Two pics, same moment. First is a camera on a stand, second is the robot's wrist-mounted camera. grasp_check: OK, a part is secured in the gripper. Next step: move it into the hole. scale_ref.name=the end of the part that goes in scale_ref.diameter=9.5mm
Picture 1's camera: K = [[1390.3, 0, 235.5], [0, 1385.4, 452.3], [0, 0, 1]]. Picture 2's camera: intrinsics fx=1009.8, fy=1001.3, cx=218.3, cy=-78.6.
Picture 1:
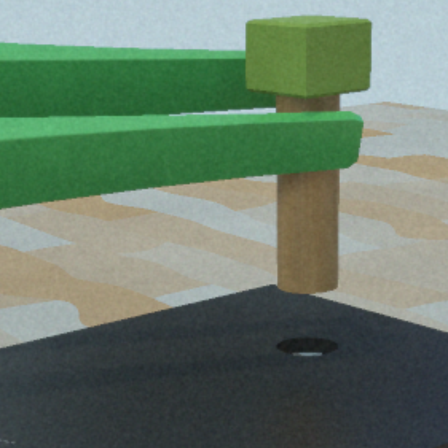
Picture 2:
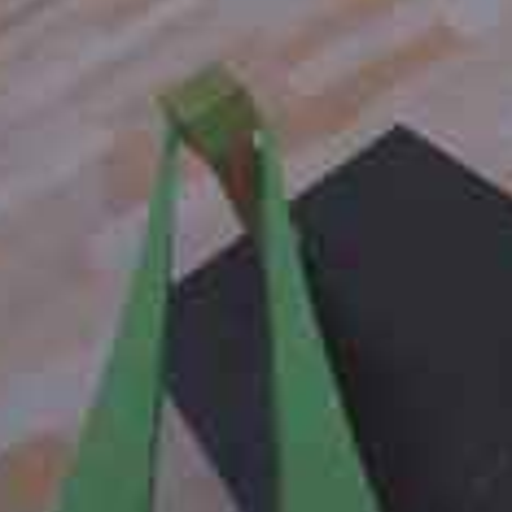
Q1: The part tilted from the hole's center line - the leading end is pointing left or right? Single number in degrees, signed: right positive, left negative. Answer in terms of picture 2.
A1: 0
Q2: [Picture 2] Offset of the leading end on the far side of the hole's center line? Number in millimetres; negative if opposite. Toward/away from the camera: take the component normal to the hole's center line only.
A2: 0
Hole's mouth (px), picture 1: x=307, y=346
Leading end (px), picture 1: x=307, y=285
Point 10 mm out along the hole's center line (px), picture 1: x=307, y=284
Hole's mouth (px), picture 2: x=296, y=280
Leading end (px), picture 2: x=278, y=245
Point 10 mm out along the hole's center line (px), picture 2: x=278, y=245
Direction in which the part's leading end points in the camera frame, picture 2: [0.39, 0.84, 0.37]
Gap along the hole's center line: 10 mm
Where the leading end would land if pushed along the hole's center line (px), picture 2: x=296, y=280
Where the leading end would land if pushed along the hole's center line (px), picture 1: x=307, y=346
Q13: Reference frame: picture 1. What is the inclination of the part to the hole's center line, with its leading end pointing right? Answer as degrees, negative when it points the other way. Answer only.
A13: 0
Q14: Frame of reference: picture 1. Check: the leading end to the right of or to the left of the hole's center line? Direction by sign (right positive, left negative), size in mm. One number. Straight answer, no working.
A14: 0
